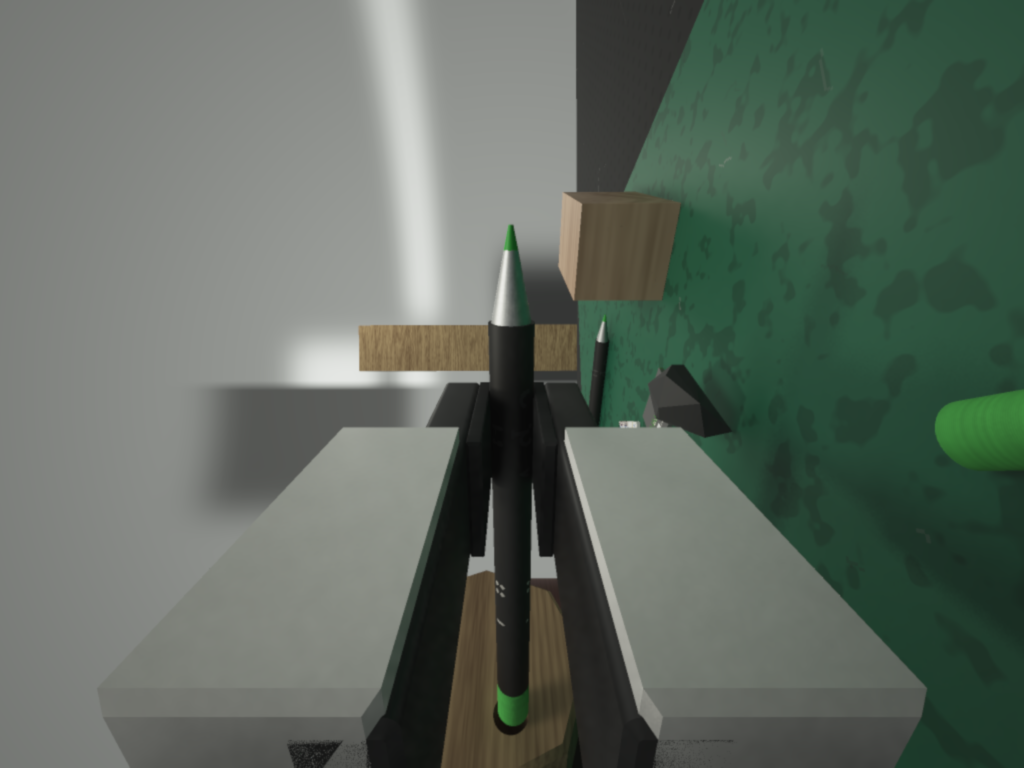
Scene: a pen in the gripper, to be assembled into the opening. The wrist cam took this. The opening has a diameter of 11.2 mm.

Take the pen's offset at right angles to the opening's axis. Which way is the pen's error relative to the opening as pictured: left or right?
Right
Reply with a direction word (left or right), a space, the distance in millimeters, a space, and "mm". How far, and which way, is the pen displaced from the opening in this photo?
right 0.8 mm
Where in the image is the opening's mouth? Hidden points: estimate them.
x=510, y=714
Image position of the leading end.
x=513, y=709
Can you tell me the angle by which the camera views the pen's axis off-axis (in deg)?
30°
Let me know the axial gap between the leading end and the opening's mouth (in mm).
1.6 mm
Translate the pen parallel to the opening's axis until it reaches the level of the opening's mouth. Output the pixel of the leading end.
x=513, y=713
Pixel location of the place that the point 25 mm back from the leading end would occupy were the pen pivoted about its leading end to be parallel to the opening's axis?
x=513, y=654
